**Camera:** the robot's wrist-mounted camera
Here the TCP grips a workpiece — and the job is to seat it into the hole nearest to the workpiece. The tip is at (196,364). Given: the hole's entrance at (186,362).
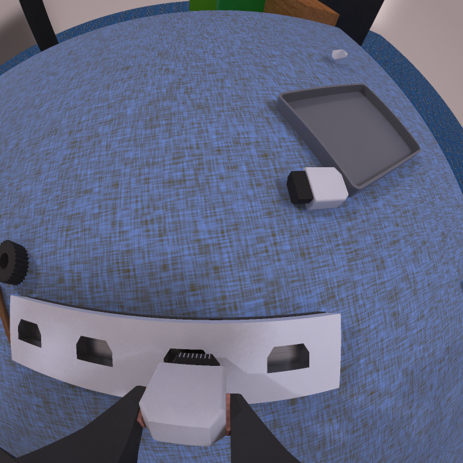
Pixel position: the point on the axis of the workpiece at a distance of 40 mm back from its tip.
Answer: (180,432)
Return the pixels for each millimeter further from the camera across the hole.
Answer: 2.0
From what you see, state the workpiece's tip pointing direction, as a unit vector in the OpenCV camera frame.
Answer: [-0.02, 0.01, 1.00]
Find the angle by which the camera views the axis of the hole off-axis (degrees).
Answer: 18°
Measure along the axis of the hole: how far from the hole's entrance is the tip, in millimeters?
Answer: 2.8 mm
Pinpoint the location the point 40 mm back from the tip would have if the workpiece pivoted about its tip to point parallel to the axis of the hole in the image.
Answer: (186,402)
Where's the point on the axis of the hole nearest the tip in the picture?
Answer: (186,364)
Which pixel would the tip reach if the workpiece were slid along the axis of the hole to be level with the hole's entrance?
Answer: (196,363)
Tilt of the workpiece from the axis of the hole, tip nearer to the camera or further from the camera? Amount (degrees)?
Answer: nearer, 18°
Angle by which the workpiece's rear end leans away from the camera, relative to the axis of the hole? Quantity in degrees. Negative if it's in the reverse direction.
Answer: 18
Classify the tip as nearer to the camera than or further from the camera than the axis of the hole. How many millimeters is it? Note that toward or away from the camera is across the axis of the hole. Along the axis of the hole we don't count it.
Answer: nearer, 1.3 mm
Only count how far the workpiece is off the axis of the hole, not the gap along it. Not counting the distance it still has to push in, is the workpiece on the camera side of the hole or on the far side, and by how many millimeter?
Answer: On the camera side, 1.3 mm.
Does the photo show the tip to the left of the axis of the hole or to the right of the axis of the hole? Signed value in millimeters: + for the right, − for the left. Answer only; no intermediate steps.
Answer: 4.2
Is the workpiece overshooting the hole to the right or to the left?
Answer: right
